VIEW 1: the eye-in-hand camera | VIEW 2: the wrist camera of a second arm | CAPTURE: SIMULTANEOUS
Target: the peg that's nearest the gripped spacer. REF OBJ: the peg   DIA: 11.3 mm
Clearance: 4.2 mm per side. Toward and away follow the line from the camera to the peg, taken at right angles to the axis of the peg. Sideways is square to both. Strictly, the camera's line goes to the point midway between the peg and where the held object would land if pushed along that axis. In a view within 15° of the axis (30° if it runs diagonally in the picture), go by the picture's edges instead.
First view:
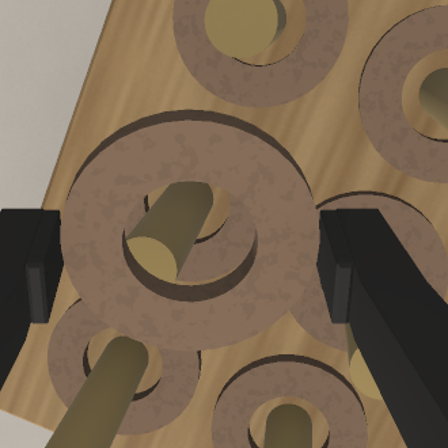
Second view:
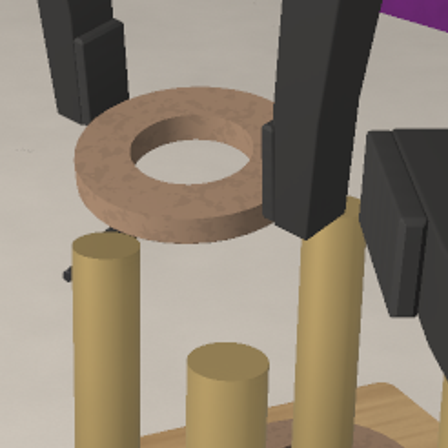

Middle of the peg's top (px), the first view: (143, 269)
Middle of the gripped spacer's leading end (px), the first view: (190, 228)
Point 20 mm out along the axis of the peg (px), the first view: (118, 308)
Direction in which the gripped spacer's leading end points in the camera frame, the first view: [0.00, -0.46, 0.89]
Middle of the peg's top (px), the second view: (106, 245)
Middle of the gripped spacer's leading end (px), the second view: (192, 173)
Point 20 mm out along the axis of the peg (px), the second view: (105, 129)
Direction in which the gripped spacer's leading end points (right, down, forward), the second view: [0.07, 0.81, 0.58]
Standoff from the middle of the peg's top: 12.3 mm
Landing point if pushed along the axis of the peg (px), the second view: (191, 243)
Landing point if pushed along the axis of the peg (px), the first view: (199, 210)
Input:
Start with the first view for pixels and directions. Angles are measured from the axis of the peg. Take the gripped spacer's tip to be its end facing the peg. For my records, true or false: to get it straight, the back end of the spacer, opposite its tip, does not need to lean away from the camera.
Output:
True
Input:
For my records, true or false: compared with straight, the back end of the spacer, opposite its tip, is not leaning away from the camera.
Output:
False
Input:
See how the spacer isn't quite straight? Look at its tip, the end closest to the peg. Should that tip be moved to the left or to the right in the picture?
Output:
Right
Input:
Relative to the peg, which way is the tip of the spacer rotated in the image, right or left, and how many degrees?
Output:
Left, 13 degrees
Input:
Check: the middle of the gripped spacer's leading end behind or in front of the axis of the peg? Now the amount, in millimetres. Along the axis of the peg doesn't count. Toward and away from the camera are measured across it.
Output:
13.7 mm in front
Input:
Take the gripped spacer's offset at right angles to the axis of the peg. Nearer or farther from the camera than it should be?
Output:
nearer
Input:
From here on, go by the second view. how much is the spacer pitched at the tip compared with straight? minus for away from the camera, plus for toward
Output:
-14°
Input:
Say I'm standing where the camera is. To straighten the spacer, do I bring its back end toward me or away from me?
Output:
Away
